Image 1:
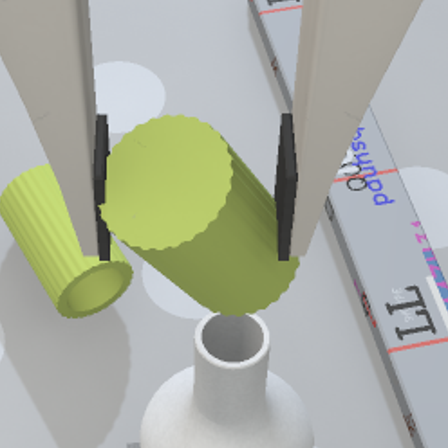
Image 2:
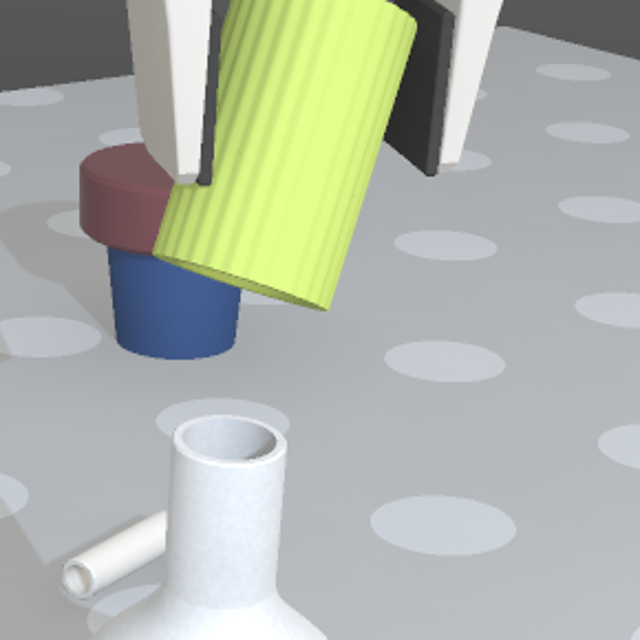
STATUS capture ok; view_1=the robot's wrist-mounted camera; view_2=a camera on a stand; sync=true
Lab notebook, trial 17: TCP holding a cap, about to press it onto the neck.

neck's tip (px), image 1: (232, 336)
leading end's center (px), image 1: (240, 256)
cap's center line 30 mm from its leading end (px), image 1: (166, 184)
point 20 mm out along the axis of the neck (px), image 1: (237, 260)
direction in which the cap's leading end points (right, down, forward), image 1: [0.39, 0.33, 0.86]
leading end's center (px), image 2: (240, 282)
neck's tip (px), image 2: (229, 439)
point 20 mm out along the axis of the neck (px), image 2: (241, 267)
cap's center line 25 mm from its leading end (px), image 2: (312, 53)
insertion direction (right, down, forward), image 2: [-0.12, 0.88, 0.46]
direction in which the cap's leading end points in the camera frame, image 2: [-0.30, 0.95, 0.01]
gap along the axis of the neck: 19.0 mm
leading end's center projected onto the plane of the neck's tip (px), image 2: (229, 446)
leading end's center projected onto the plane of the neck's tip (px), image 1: (235, 328)

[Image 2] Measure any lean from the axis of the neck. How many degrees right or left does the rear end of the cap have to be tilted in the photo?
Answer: 13° left.

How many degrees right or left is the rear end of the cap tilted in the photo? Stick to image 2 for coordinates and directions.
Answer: 13° right.

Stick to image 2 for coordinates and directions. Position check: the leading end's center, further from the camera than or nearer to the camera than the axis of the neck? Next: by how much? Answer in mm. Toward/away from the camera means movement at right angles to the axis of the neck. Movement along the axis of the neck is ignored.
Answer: nearer, 1.7 mm

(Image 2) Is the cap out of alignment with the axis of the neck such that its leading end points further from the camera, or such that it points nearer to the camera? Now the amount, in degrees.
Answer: nearer, 26°

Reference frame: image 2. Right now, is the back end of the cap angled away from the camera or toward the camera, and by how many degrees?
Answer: Away from the camera, 26 degrees

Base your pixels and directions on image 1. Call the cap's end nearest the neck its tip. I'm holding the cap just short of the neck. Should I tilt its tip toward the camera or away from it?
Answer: Toward the camera.

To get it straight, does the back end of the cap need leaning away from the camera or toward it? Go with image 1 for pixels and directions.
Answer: Away from the camera
